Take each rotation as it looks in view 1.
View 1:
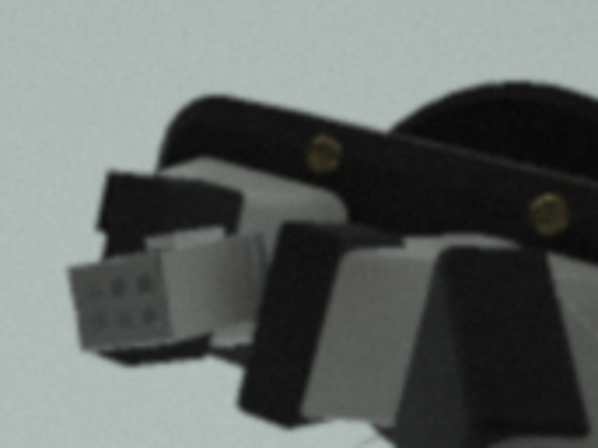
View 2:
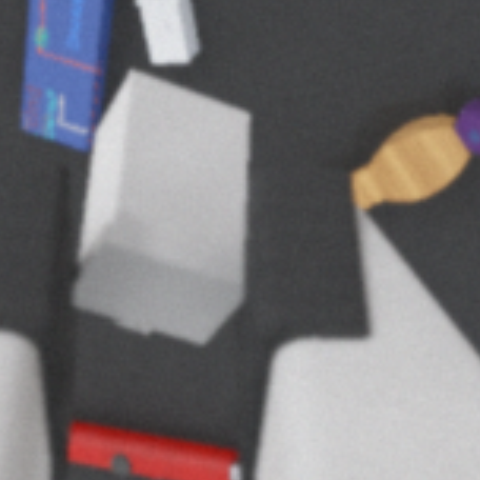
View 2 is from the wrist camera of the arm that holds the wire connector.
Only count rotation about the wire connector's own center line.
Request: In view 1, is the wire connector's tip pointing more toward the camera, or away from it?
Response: toward
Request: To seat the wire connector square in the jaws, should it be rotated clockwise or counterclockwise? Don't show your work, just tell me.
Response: clockwise
